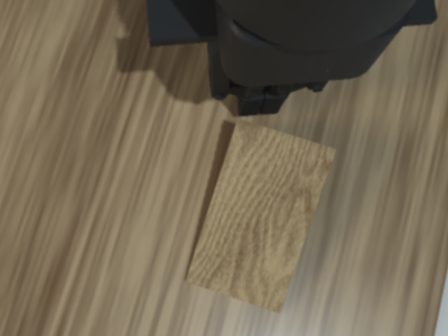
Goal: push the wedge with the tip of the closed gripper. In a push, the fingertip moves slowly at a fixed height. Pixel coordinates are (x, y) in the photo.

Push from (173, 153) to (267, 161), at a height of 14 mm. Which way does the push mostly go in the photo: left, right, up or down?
right

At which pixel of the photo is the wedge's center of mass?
(263, 197)

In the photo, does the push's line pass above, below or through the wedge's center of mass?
Above it

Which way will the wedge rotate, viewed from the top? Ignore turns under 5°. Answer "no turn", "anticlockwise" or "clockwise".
clockwise
